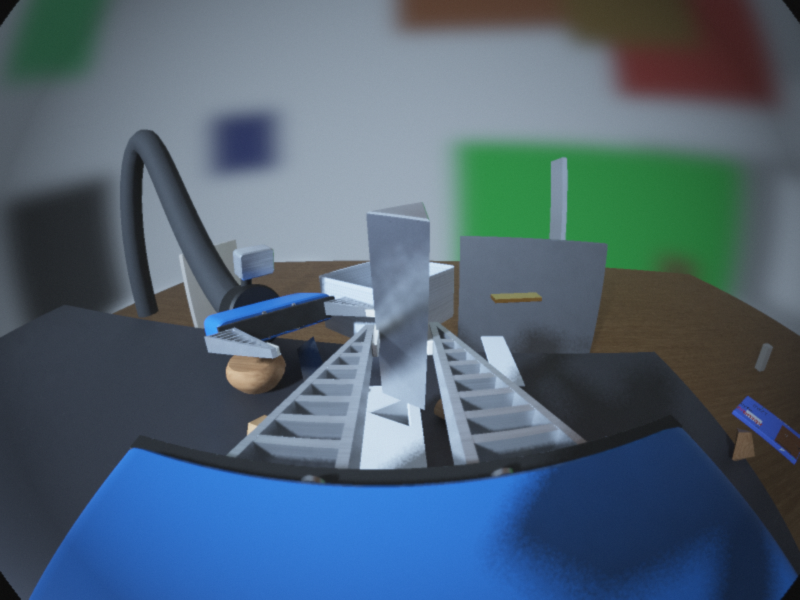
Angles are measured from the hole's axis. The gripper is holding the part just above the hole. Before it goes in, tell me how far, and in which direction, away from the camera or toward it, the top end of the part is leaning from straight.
13.4 degrees, toward the camera
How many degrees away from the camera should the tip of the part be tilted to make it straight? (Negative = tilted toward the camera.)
-13.4°
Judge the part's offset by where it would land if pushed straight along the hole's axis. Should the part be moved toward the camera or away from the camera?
away from the camera
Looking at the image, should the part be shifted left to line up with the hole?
Yes
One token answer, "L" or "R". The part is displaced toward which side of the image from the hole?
R
